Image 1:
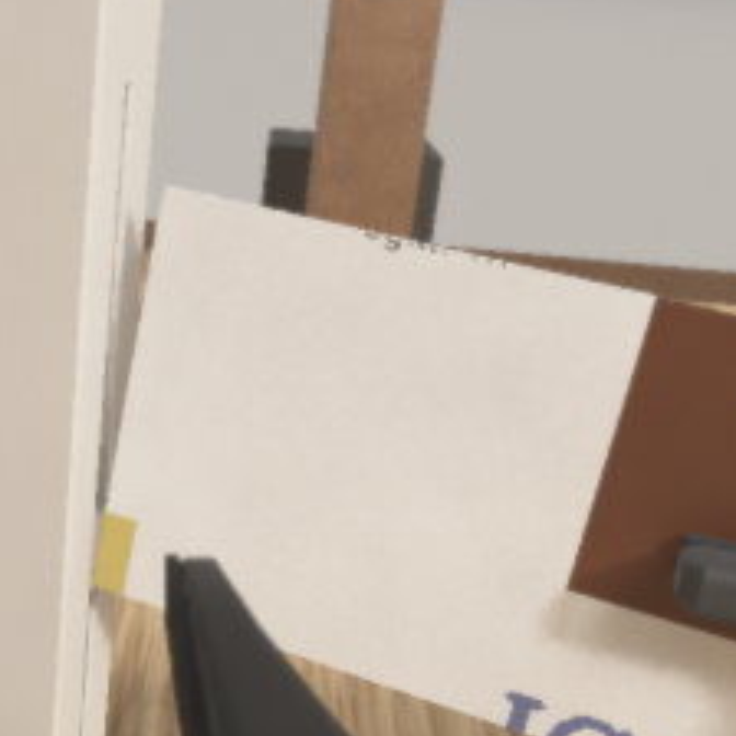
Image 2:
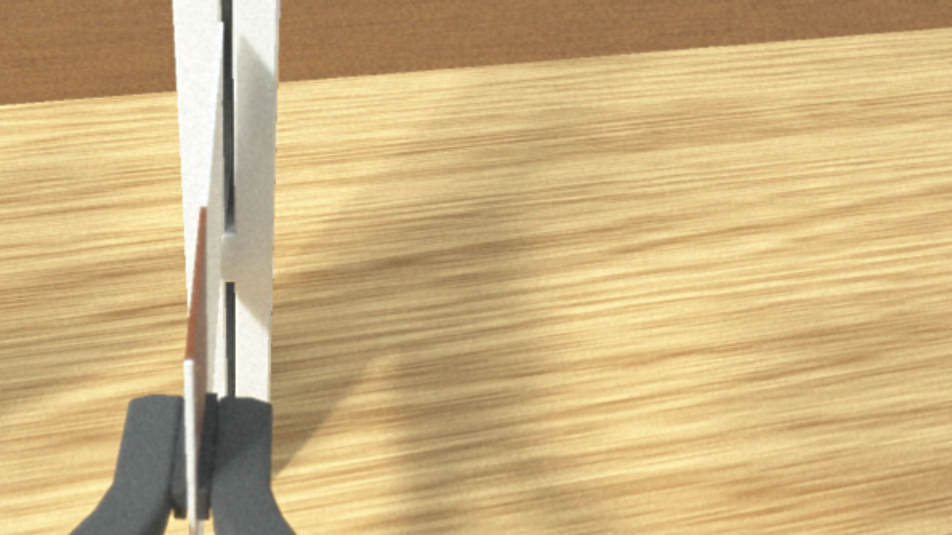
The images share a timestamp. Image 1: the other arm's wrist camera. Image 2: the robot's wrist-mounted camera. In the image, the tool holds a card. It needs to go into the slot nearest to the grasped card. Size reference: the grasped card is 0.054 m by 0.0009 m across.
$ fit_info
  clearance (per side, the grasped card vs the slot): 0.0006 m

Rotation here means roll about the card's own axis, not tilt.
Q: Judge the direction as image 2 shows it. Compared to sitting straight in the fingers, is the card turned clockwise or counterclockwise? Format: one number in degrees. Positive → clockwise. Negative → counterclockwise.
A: +2

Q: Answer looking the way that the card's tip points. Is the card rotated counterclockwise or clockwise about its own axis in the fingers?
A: clockwise

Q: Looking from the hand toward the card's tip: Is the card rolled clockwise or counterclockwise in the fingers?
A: clockwise

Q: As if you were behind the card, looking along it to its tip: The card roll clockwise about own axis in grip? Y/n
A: yes
